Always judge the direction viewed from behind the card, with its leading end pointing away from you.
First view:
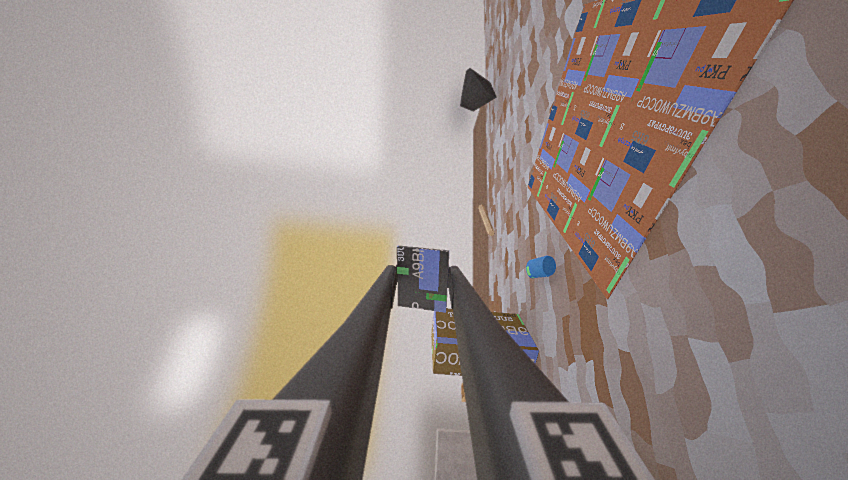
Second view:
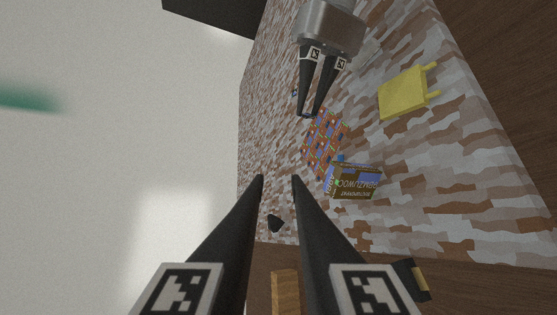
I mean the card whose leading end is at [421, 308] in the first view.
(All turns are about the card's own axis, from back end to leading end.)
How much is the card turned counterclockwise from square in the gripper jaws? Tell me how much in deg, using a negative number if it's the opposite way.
-11
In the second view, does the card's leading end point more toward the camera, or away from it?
Toward
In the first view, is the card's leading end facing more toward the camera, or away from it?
Away
